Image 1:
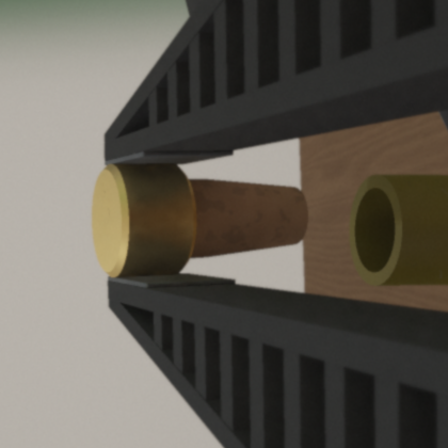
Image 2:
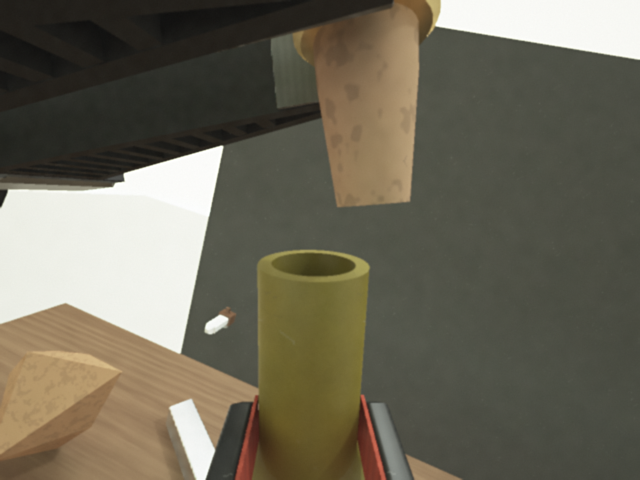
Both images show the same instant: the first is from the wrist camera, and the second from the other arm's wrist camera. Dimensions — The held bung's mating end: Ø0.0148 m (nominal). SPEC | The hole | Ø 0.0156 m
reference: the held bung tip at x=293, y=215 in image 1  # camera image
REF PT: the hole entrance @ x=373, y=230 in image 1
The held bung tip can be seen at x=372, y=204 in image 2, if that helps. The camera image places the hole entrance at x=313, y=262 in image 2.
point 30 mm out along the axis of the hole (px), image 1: x=214, y=230
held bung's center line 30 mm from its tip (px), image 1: x=145, y=219
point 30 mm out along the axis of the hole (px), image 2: x=319, y=87
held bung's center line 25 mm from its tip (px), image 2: x=363, y=33
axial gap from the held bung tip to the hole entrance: 11.4 mm
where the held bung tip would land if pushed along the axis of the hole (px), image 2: x=367, y=272
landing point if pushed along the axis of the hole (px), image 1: x=349, y=215
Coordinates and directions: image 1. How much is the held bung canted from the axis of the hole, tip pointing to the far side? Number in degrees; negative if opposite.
+7
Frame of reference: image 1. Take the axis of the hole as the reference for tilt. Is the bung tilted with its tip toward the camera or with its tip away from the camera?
It's tilted 7° with its tip away from the camera.
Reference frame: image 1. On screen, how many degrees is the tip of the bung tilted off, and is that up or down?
2°, up
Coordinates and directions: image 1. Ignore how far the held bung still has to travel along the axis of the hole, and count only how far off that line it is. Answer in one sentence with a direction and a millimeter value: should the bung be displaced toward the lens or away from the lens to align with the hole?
It should be displaced 10.0 mm toward the lens.
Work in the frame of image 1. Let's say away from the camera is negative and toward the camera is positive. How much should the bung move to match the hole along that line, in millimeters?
+10.0 mm
